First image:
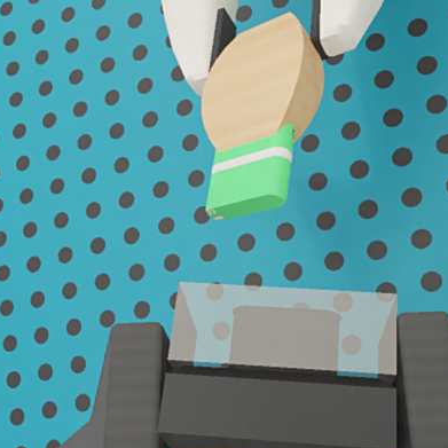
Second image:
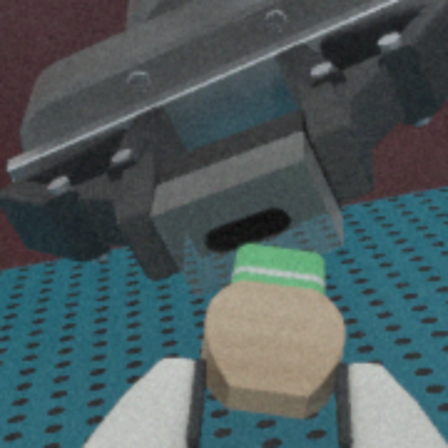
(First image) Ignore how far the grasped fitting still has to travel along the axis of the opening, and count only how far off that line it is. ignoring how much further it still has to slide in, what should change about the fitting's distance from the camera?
make it farther
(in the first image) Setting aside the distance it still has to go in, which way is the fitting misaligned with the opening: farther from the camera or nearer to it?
Nearer
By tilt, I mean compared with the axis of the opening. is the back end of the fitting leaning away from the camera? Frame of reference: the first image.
no
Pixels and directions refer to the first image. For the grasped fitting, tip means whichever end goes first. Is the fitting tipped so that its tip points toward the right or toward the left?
Its tip points toward the left.
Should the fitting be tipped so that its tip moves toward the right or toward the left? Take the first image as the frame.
Its tip should move toward the right.
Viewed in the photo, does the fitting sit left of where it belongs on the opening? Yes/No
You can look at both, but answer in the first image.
Yes
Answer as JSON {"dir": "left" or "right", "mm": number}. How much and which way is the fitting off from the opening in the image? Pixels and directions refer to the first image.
{"dir": "left", "mm": 8.3}
